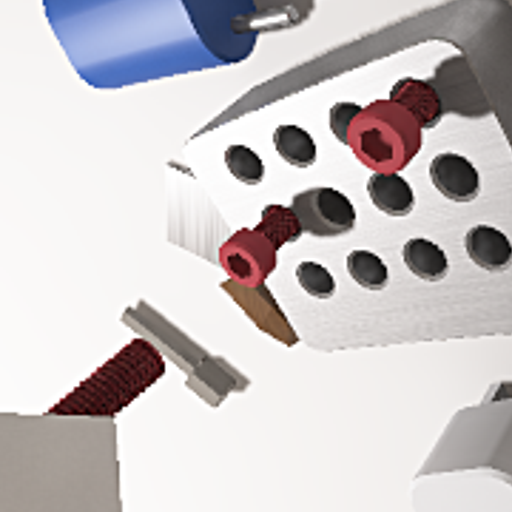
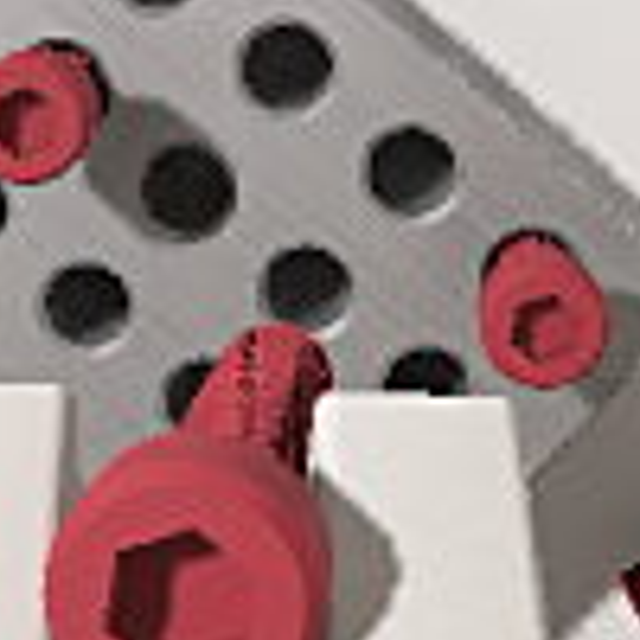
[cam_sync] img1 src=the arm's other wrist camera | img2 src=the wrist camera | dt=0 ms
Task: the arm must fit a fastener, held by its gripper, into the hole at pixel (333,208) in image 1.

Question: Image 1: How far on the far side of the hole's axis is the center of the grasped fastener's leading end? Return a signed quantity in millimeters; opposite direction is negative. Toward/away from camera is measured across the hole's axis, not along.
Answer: -12.5
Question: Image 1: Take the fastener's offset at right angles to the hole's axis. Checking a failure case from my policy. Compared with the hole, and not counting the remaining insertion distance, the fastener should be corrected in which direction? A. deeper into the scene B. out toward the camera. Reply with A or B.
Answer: A
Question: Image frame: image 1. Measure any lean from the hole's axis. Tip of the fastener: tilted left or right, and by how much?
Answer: Right by 5°
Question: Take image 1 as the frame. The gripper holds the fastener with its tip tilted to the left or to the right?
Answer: The tip is tilted to the right.
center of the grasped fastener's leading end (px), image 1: [149, 356]
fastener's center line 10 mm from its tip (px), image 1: [107, 391]
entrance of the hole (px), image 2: [184, 191]
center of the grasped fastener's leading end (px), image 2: [275, 379]
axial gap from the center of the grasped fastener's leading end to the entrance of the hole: 68.9 mm
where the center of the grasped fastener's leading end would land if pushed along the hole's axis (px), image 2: [318, 173]
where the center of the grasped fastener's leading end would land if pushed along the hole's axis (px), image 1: [340, 159]
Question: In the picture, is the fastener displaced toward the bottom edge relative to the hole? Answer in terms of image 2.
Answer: No
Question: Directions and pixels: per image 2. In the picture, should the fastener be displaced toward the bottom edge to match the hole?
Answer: Yes
